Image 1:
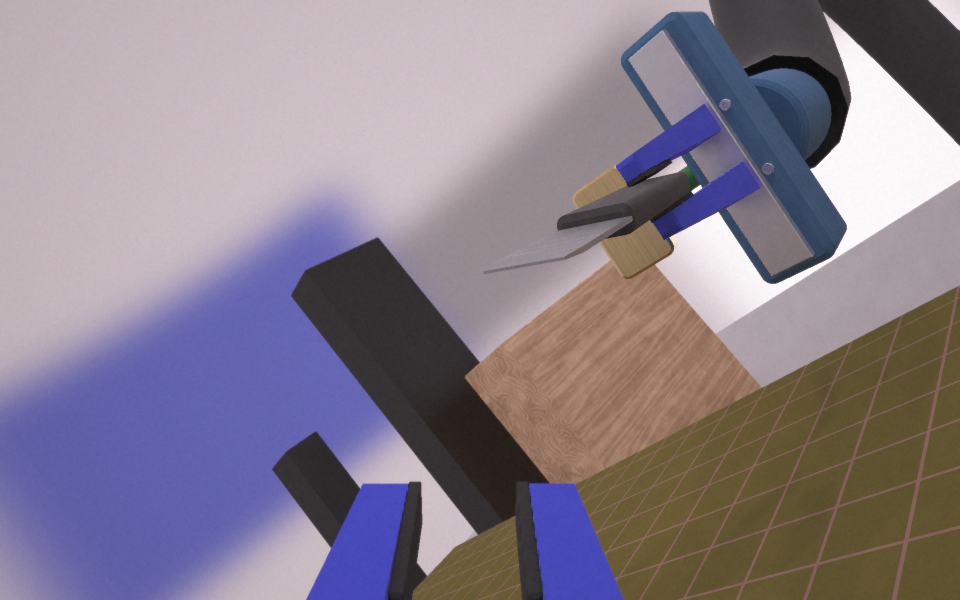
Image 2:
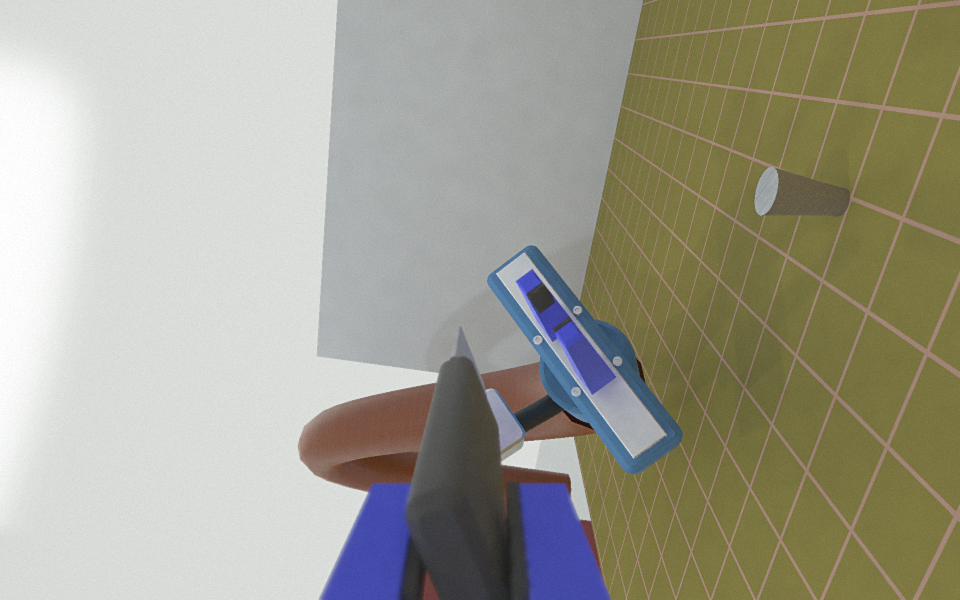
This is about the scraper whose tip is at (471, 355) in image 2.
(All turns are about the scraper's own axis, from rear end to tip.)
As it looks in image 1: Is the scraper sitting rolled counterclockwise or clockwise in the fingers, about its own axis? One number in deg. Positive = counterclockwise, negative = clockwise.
-21

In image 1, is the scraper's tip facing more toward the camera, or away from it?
Toward

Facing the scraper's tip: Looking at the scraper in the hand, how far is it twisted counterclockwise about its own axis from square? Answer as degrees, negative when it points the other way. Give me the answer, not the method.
-21

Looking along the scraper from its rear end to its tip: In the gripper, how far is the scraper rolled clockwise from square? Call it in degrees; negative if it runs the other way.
-21
